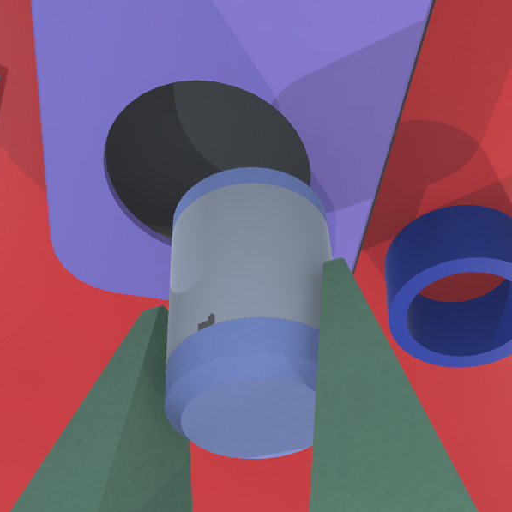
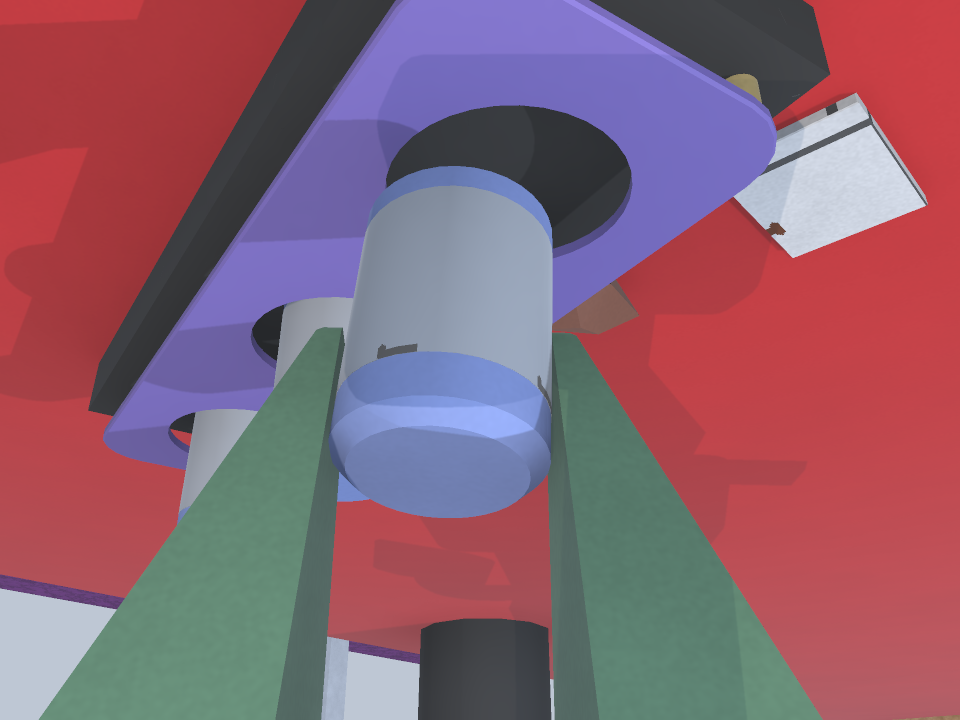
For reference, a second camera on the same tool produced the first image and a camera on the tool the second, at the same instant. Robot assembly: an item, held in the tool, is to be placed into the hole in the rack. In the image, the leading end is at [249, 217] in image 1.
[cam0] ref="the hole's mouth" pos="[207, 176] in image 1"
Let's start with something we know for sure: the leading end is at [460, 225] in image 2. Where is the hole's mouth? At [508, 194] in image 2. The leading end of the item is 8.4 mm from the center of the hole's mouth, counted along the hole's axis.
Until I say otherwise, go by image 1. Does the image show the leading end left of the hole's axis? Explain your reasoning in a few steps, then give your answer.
Leading end at [249, 217], hole at [207, 176]
Gap along the axis ≈ 8.4 mm
Pushed straight in, it lands at [253, 184]
Its miss has a component of 47.7 px right
Scale that way ≈ 6.39 px/mm
Offset = 47.7 / 6.39 = 7.5 mm
So: No

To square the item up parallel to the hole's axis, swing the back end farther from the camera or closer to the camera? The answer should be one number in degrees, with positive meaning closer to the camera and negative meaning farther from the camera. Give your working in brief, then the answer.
If it were straight, the item would be seen about 38° from end-on
It's seen about 44° from end-on
Its back end leans 44 - 38 = 6° farther from the camera, so its leading end points closer to the camera
So: 6

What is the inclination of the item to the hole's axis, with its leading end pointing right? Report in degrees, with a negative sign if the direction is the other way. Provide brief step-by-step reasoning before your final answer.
Leading end at [249, 217]
30 mm back along its center line: [256, 385]
If it were straight, that would be at [229, 368]
The difference has a component of 30.4 px right
At about 8.11 px/mm, that's 30.4 / 8.11 = 3.7 mm
Its back end leans asin(3.7 / 30) = 7° that way, so its leading end points left
So: -7
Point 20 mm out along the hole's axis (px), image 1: [189, 259]
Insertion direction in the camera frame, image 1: [0.06, -0.70, 0.71]
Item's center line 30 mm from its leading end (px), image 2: [441, 431]
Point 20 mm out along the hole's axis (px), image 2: [510, 324]
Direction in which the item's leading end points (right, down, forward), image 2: [0.06, -0.80, 0.59]
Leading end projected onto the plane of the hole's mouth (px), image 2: [461, 173]

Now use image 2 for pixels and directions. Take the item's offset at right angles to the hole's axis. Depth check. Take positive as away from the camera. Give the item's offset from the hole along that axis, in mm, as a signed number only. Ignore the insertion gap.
-4.3

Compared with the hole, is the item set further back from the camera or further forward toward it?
Further forward
